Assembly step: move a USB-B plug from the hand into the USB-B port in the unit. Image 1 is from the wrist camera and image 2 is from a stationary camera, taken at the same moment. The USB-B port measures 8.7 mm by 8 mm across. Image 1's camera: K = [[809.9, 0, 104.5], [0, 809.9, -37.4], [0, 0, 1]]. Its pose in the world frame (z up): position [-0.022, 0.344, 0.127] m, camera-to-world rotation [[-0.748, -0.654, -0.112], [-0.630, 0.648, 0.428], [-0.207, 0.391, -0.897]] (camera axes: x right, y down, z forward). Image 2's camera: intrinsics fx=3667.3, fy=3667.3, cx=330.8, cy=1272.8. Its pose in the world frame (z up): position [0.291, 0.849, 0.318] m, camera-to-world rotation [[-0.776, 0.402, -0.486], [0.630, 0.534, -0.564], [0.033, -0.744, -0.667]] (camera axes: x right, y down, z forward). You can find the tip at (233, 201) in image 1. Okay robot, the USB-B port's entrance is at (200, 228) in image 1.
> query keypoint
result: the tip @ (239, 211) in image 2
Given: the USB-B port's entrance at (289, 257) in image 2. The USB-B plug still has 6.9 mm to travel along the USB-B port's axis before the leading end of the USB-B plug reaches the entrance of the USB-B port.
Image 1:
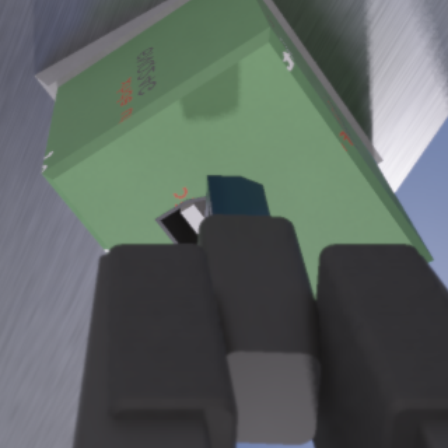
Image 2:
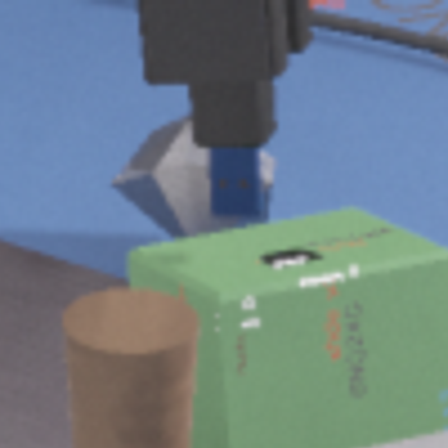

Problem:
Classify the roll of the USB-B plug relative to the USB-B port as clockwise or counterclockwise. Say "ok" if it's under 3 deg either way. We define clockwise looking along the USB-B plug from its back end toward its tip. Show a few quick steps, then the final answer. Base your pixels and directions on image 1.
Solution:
Across its tip, its midline runs from (205, 200) to (261, 202)
Matched to the USB-B port, that would run from (210, 214) to (257, 187)
So it's rolled about 36° clockwise
Answer: Clockwise

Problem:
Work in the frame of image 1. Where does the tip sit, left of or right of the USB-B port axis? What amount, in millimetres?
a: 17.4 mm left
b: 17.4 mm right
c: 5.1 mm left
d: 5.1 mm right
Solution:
d

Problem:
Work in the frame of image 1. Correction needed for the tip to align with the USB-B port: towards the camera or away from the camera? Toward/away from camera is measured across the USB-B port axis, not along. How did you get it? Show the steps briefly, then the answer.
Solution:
Image 1: tip at (233, 201), USB-B port at (200, 228)
Image 2: tip at (239, 211), USB-B port at (289, 257)
Let g be the gap along the axis, d the offset away from image 1's camera, and s the offset to the right in image 1
s ≈ 5.1 mm
In image 1 it looks -2.7 mm out along the axis: 0.56 g + 0.83 d - 0.03 s = -2.7
In image 2 it looks 7.9 mm out along the axis: 0.97 g + 0.25 s = 7.9
Solving: g = 6.8 mm, d = -7.7 mm
Answer: Away

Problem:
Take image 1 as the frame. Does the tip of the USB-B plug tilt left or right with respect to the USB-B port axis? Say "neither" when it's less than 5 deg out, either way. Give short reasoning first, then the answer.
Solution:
Tip at (233, 201)
30 mm back along its center line: (265, 380)
If it were straight, that would be at (274, 375)
The difference has a component of 9.9 px left
At about 10.51 px/mm, that's 9.9 / 10.51 = 0.9 mm
Its back end leans asin(0.9 / 30) = 2° that way, so its tip points right
Answer: neither
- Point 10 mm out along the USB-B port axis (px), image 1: (207, 272)
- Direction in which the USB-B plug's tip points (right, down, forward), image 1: [0.05, -0.29, 0.96]
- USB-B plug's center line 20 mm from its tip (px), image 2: (231, 90)
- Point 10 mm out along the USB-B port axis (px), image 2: (285, 196)
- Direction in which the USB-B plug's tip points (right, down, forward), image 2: [0.05, 0.85, 0.53]
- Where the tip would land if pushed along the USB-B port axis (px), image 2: (243, 252)
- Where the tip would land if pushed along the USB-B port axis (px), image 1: (227, 174)

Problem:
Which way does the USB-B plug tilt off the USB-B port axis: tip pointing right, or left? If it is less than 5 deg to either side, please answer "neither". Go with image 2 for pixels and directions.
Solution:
neither
